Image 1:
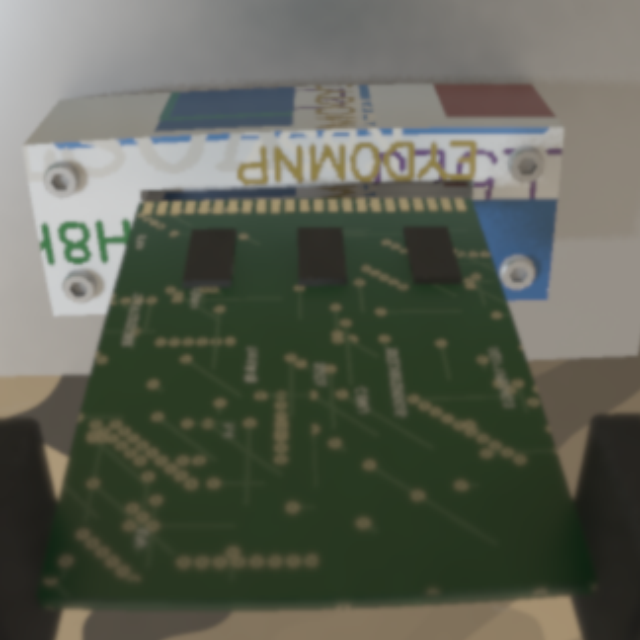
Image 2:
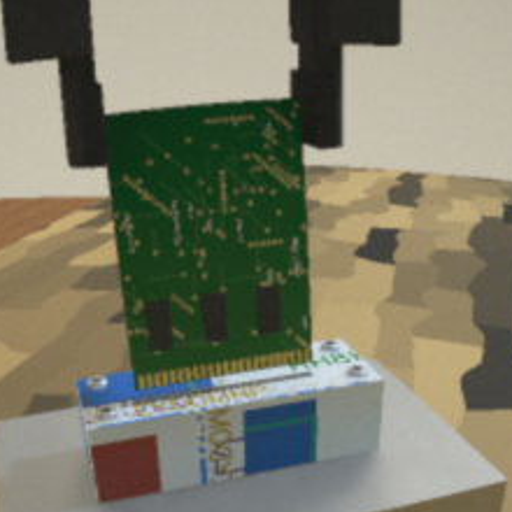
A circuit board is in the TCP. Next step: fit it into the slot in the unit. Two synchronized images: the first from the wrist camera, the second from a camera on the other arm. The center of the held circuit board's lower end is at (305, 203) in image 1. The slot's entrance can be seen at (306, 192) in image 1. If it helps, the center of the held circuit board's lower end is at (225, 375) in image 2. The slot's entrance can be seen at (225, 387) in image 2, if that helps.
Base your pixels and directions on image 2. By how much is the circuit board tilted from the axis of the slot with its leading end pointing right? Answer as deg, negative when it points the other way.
2
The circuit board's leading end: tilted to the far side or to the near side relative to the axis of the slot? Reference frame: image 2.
near side
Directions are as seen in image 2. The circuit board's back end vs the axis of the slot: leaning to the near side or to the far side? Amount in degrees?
far side, 4 degrees
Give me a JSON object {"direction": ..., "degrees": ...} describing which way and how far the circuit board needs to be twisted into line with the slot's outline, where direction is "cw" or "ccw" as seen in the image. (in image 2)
{"direction": "ccw", "degrees": 2}
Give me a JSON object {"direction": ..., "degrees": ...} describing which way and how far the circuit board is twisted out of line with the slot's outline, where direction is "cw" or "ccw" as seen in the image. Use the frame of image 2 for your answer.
{"direction": "cw", "degrees": 2}
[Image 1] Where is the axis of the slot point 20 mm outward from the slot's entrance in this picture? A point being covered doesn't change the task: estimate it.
(305, 255)
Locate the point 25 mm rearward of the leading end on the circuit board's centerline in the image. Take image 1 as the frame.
(308, 303)
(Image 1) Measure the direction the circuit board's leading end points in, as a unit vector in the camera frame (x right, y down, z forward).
[-0.07, -0.58, 0.81]
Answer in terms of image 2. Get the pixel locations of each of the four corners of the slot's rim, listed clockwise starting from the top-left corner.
(132, 400), (310, 371), (314, 375), (134, 405)
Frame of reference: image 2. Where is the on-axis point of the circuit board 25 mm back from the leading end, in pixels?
(217, 281)
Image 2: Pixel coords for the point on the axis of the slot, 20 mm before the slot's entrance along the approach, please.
(222, 316)
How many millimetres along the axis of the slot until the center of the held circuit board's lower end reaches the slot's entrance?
4 mm
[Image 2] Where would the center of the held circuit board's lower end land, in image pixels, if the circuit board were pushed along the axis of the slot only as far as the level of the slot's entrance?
(225, 387)
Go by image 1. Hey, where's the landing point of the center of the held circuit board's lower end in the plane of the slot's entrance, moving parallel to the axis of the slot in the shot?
(305, 192)
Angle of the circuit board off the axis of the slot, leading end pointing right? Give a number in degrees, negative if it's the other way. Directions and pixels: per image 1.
-1
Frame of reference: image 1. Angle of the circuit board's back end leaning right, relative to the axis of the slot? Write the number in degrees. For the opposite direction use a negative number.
1
